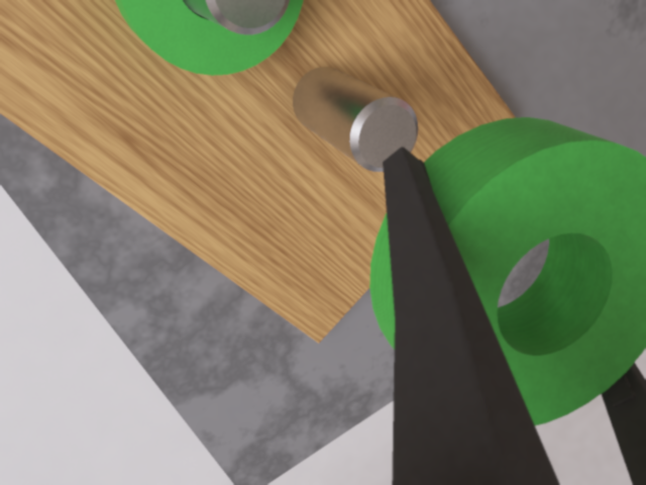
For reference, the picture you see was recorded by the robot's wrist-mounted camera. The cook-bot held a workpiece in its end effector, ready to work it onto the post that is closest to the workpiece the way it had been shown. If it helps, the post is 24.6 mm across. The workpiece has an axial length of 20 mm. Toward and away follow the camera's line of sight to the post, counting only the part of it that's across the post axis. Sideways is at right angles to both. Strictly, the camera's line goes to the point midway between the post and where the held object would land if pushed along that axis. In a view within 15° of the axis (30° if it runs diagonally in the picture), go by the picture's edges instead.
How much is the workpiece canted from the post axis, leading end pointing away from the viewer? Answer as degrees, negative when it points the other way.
5
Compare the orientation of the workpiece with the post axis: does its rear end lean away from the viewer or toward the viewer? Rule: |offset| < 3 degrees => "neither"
toward
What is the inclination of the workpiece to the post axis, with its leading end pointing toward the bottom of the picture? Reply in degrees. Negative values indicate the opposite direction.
0
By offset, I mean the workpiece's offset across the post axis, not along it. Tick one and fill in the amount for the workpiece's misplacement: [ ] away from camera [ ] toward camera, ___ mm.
Toward camera, 11.2 mm
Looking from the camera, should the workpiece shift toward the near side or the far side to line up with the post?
Far side
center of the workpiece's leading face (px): x=498, y=256
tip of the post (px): x=387, y=137
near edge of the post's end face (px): x=364, y=121
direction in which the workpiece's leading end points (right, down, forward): [-0.33, -0.37, 0.87]
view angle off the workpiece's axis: 41 degrees
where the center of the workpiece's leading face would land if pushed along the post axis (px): x=344, y=149
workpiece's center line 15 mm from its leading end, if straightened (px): x=544, y=288
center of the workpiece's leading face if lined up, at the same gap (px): x=556, y=235
